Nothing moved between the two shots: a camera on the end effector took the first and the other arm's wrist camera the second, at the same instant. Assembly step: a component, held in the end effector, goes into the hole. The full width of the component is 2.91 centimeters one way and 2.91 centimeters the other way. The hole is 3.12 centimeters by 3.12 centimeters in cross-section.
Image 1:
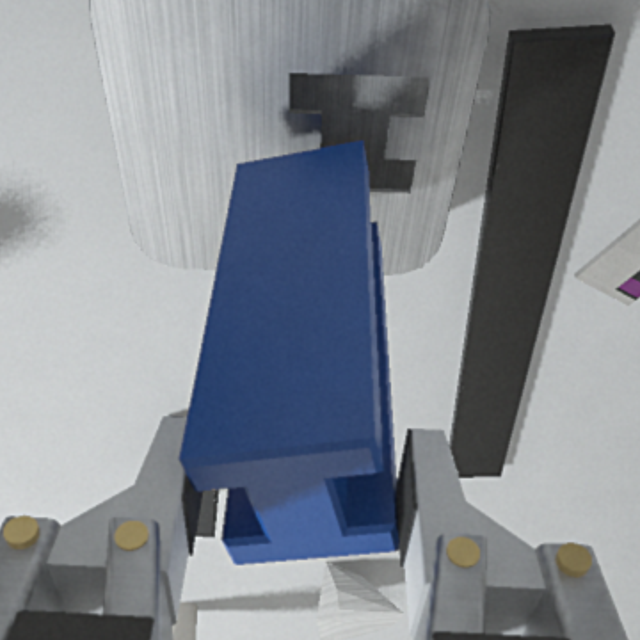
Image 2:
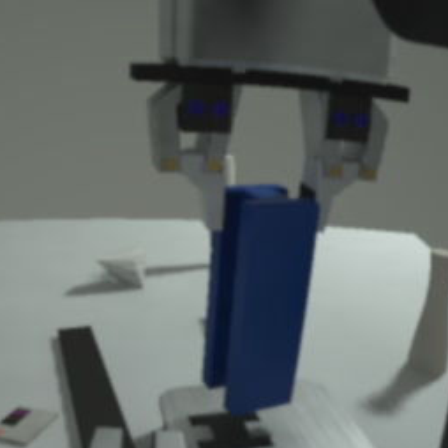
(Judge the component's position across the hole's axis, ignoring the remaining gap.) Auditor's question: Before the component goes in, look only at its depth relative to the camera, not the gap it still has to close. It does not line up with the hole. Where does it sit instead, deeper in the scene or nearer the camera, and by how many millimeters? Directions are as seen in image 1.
Deeper in the scene, 11 mm
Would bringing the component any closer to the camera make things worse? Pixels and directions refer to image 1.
No
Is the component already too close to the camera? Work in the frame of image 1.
No
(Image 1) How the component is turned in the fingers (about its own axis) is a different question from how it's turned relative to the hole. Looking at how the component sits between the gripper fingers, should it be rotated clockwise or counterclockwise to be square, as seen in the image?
Clockwise
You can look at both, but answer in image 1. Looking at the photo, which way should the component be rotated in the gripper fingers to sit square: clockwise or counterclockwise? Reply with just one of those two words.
clockwise
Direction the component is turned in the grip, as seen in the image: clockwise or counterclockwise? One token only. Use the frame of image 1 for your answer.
counterclockwise
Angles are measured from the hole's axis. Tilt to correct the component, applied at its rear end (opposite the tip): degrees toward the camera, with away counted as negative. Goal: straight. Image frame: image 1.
-6°
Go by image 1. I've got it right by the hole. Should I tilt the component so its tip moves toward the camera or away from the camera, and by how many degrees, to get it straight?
Tip toward the camera, 6°
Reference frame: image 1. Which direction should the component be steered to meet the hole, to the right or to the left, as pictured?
It should be steered to the right.
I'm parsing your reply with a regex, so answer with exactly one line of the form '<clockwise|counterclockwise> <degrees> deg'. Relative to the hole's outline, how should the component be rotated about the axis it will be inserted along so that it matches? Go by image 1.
clockwise 14 deg
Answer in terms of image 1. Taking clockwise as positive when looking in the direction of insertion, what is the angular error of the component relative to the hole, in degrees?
-14°
